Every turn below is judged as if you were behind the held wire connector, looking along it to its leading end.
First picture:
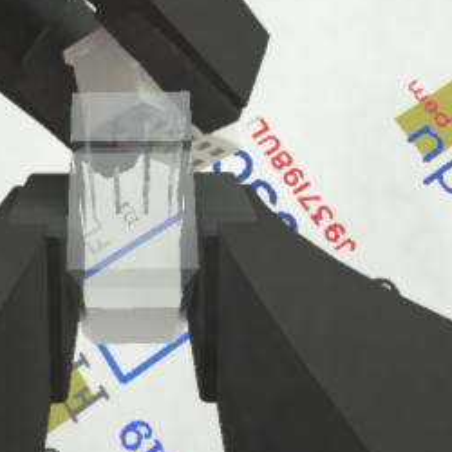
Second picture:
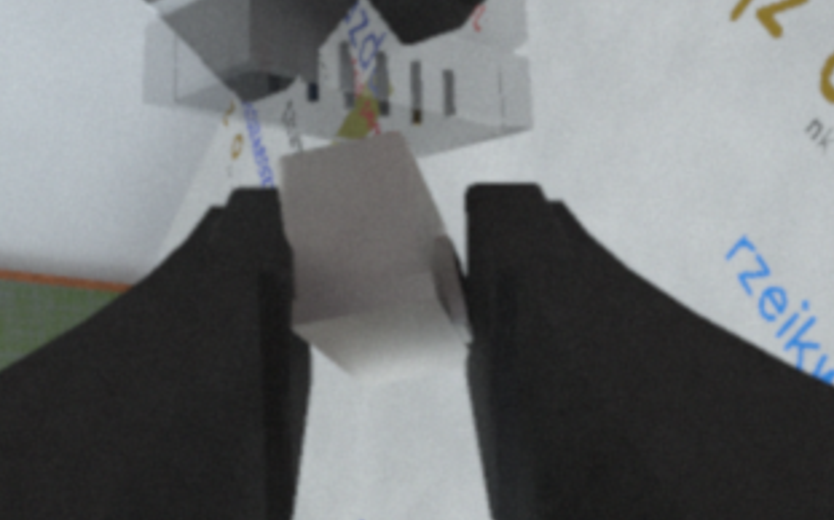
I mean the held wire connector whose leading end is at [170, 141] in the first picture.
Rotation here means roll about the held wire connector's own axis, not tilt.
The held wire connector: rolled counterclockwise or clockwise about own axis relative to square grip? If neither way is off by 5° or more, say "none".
Counterclockwise
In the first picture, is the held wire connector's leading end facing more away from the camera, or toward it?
Toward
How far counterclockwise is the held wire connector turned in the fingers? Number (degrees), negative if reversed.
+10
